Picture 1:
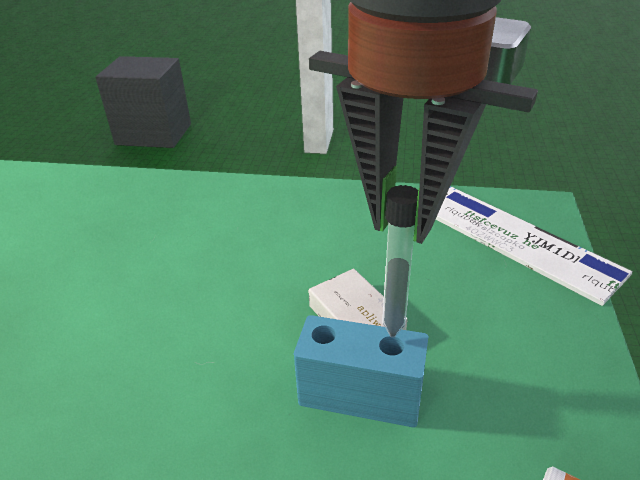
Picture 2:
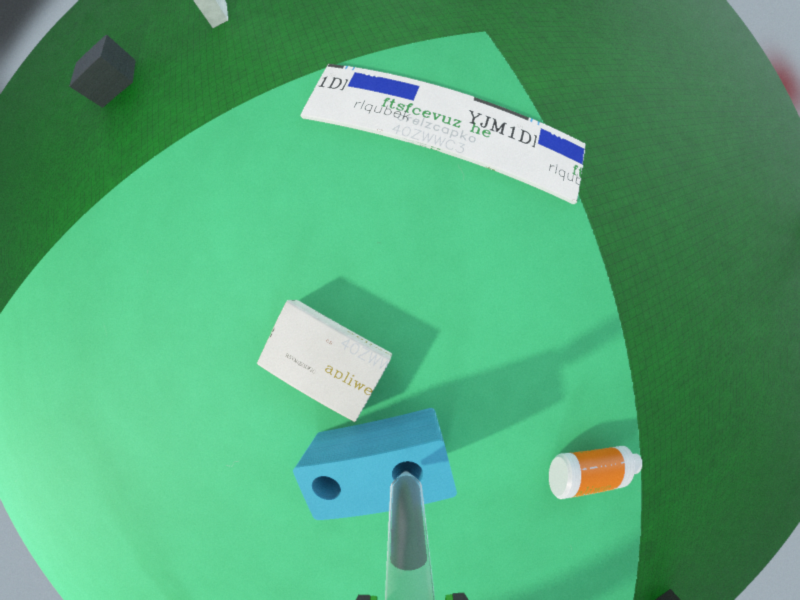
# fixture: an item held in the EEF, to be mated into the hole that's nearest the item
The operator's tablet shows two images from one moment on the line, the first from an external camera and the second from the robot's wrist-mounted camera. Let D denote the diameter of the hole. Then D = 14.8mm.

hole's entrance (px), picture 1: (391, 345)
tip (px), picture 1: (392, 335)
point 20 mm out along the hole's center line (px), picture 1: (393, 321)
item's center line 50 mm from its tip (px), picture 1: (397, 271)
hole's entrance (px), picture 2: (407, 474)
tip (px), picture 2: (405, 474)
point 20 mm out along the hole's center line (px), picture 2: (408, 497)
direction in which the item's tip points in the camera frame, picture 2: [0.00, 0.00, 1.00]
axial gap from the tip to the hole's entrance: 5.2 mm
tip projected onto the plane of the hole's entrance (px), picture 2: (405, 469)
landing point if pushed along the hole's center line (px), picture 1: (392, 341)
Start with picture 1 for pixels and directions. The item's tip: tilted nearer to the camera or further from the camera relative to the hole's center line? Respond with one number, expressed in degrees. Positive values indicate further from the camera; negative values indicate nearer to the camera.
0
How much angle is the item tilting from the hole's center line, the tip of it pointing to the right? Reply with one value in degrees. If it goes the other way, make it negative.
-1
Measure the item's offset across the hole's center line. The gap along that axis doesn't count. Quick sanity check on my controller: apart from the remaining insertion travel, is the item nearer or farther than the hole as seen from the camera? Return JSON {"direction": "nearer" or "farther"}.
{"direction": "farther"}
